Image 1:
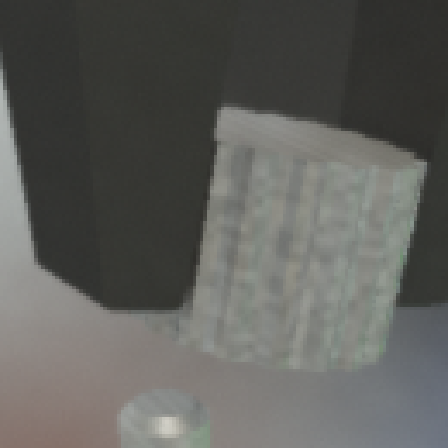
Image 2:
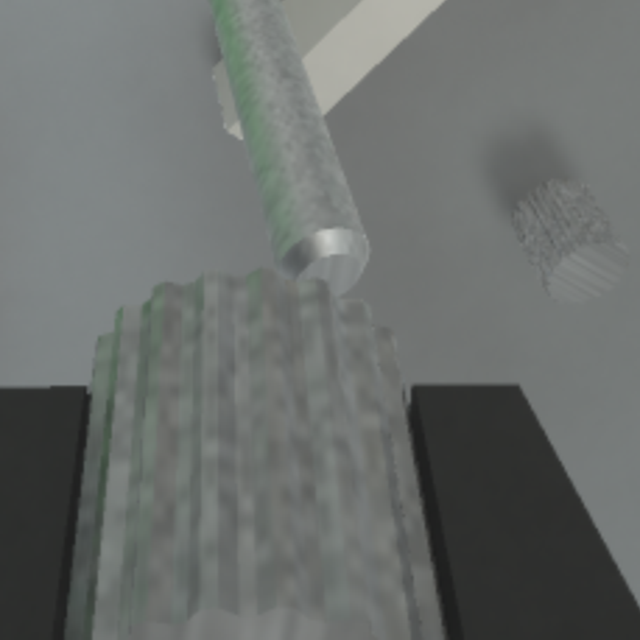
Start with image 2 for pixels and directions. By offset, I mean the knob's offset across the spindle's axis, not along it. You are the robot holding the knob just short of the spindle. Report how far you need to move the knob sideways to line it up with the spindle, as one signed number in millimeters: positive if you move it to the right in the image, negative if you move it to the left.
+7.9 mm
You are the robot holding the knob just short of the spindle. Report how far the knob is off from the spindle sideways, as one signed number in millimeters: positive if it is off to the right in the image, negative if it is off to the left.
-7.9 mm
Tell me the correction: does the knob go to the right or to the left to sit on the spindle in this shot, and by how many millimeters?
To the right, 7.9 millimeters
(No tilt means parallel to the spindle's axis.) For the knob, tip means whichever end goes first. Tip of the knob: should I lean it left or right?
Left.
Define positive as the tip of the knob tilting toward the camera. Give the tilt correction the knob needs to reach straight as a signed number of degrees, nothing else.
2.3
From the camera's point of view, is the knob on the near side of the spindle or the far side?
The near side.
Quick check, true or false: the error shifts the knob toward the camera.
True
